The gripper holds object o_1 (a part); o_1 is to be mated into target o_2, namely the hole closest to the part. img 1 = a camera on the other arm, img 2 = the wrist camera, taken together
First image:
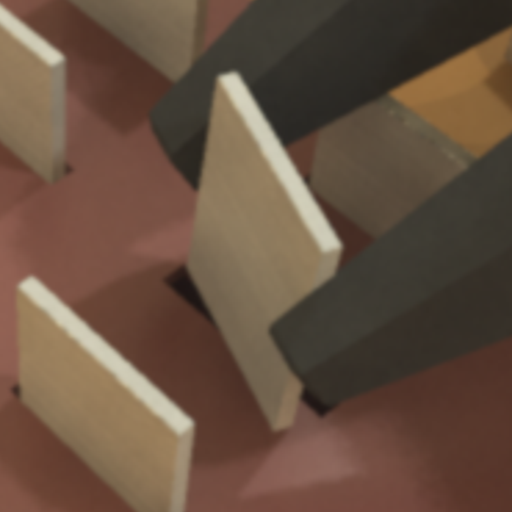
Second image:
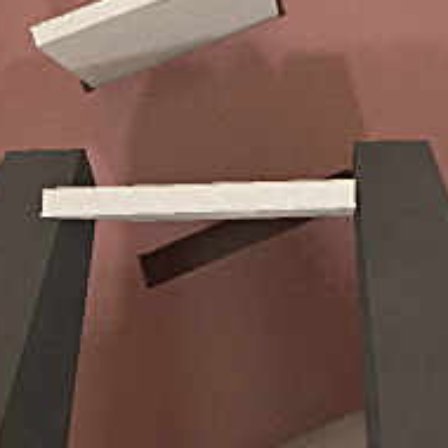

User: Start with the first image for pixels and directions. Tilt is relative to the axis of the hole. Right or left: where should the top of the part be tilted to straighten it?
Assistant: left

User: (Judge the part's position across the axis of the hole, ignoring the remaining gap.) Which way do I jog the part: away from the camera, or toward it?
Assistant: away

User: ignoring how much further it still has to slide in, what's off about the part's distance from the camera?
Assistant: it's too close

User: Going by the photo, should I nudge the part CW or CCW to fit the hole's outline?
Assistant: Nudge it 20° CCW.

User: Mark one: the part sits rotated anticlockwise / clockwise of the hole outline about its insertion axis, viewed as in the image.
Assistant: clockwise

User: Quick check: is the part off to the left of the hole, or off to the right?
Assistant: It's off to the left.

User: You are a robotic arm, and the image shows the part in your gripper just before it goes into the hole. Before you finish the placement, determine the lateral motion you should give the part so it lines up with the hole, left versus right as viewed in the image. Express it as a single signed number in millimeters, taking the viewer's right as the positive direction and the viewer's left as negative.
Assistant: +1.4 mm

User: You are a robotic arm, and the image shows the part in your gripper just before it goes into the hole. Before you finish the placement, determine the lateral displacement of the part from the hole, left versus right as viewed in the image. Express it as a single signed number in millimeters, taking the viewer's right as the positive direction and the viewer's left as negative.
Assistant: -1.4 mm
